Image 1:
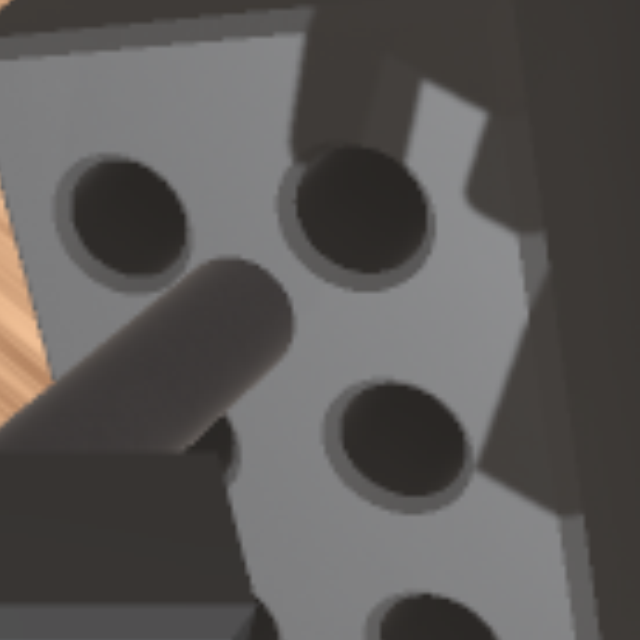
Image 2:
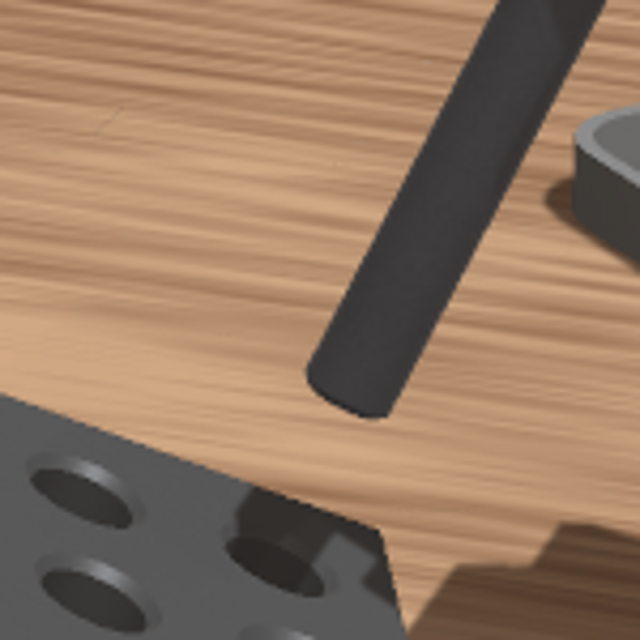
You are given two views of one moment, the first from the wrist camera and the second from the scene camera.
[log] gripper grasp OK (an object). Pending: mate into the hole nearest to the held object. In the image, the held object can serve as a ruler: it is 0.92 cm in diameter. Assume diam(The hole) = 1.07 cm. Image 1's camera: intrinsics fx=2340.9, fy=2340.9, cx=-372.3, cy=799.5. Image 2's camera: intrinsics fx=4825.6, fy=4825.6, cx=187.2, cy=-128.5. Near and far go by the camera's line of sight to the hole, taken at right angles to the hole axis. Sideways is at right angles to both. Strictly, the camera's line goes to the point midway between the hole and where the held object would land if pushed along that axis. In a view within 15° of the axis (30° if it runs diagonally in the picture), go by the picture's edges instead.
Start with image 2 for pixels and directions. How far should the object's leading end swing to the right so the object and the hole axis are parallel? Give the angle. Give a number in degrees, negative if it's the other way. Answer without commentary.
+1.6
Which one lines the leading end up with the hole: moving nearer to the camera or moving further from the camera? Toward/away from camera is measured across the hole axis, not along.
nearer
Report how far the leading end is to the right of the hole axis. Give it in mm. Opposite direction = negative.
-1.2
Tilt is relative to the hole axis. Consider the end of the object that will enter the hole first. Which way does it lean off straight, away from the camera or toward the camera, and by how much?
Toward the camera, 9.3°
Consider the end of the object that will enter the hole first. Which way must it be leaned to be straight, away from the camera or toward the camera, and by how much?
Away from the camera, 9.3°
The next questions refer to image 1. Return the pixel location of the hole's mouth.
(354, 217)
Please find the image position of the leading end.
(238, 314)
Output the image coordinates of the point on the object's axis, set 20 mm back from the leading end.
(117, 419)
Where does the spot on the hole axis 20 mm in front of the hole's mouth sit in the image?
(236, 347)
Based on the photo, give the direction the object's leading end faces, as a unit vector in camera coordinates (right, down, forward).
[0.58, -0.49, 0.65]
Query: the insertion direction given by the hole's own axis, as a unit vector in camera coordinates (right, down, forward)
[0.59, -0.60, 0.53]
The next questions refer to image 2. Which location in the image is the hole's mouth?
(279, 559)
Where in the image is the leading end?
(342, 401)
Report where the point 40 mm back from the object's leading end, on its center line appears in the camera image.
(534, 35)
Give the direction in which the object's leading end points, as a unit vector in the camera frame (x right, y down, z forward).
[-0.45, 0.88, 0.13]
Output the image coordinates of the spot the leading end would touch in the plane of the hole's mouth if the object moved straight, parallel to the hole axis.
(269, 550)
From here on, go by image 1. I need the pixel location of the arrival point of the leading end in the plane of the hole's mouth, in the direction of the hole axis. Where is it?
(340, 203)
